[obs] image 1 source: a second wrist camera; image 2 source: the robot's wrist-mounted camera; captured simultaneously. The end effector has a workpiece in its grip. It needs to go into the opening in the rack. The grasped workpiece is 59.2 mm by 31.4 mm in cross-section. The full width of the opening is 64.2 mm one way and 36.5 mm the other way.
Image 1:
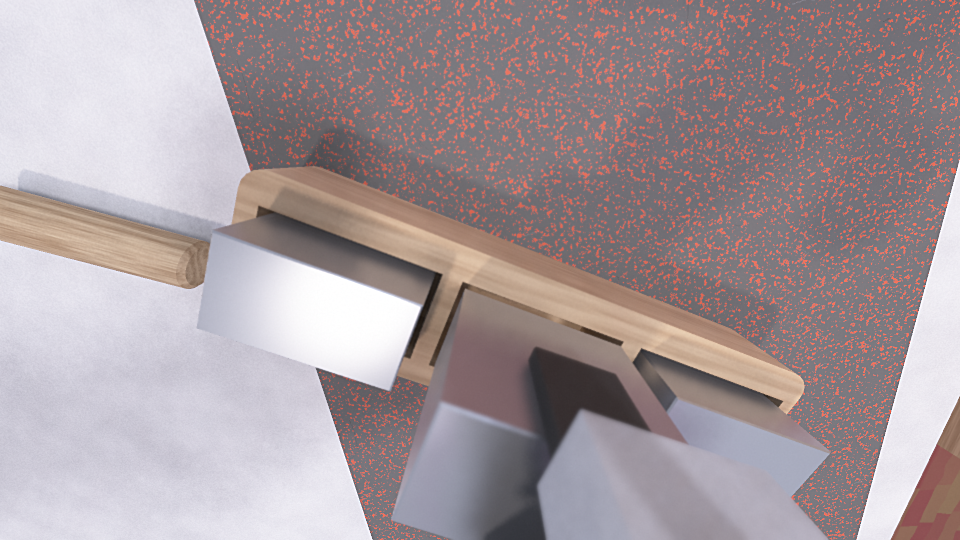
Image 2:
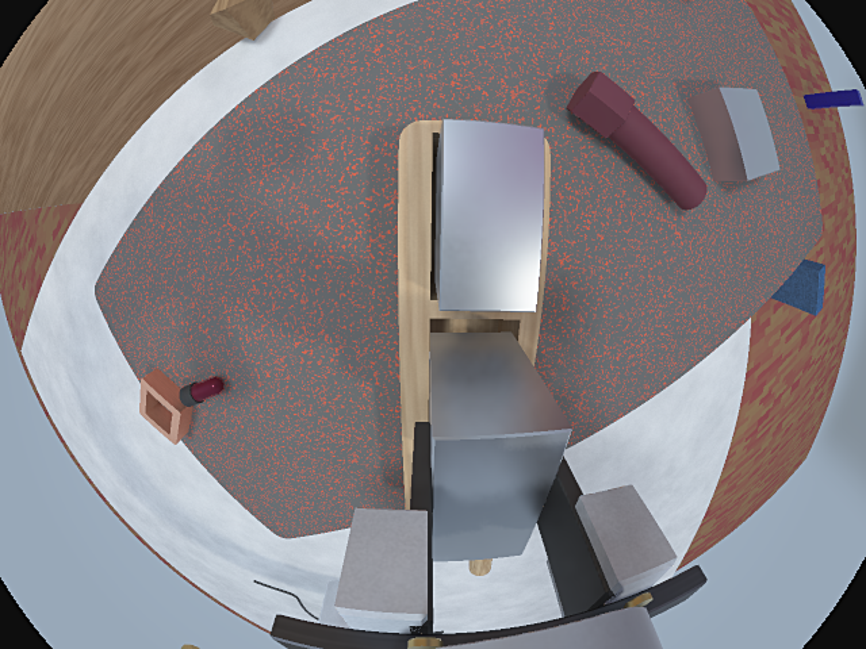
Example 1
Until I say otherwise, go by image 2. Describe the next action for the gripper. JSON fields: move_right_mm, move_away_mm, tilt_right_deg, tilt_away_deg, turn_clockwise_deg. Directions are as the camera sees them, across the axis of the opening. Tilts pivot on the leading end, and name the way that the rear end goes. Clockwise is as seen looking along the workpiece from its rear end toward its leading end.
{"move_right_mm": 2.3, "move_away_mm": -0.4, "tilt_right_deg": 1, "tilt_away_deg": -2, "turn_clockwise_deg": 1}

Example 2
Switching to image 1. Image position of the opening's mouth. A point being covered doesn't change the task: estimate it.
(525, 353)

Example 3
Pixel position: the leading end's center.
(526, 354)

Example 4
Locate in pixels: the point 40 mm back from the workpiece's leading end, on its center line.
(540, 437)

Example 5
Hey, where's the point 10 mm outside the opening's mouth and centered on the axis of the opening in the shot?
(528, 368)

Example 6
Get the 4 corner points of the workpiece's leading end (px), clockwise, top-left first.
(466, 290), (618, 346), (580, 412), (437, 361)

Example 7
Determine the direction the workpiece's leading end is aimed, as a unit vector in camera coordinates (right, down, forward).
[0.03, -0.30, 0.95]

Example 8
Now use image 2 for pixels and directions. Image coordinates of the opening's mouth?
(470, 389)

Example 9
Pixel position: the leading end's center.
(467, 396)

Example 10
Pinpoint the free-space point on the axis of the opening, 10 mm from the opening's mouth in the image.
(473, 402)

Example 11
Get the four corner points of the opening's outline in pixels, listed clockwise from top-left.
(429, 318), (520, 319), (502, 444), (427, 446)

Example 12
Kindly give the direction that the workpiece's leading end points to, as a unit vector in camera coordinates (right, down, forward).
[0.00, -0.34, 0.94]

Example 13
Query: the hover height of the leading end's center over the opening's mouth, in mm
4.3 mm

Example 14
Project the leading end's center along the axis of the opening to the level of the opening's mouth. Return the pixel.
(465, 391)

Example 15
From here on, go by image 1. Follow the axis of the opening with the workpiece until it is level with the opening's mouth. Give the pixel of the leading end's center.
(525, 348)
